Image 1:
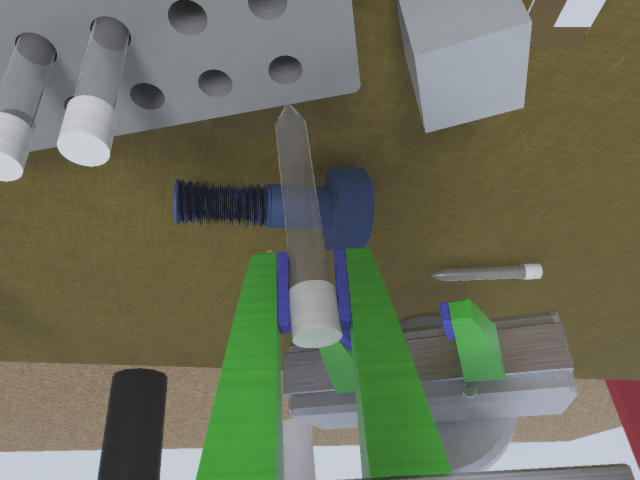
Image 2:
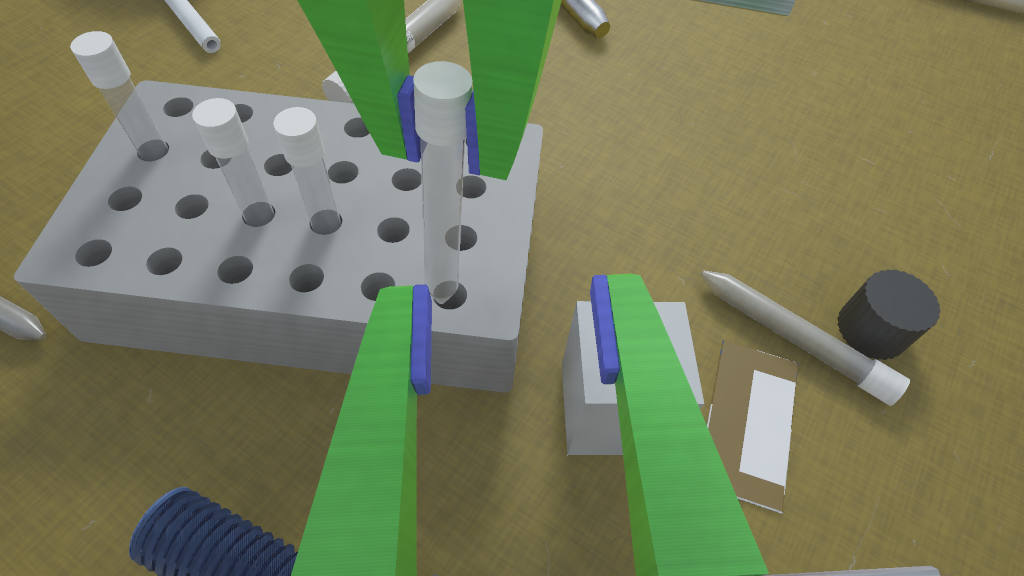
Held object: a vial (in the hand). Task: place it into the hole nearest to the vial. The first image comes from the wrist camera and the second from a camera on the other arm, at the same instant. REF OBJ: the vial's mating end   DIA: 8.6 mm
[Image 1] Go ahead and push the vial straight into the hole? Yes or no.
No. Tilt the vial's tail end 2° left, pivoting on its tip. Shift the vial 7 mm to the near side. Then push it straight in.
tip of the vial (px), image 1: [288, 107]
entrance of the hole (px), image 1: [285, 70]
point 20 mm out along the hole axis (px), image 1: [288, 121]
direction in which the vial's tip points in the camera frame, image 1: [-0.11, -0.83, 0.54]
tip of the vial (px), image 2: [441, 300]
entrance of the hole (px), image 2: [450, 294]
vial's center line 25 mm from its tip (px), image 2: [441, 242]
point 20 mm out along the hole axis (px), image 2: [447, 252]
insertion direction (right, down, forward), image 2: [-0.05, 0.55, 0.84]
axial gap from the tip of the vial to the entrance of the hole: 7 mm
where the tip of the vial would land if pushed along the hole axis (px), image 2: [442, 314]
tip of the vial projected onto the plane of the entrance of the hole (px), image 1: [287, 89]
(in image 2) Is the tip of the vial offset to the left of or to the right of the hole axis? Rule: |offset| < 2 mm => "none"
left
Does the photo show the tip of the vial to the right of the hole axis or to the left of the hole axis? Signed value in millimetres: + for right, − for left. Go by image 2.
-2
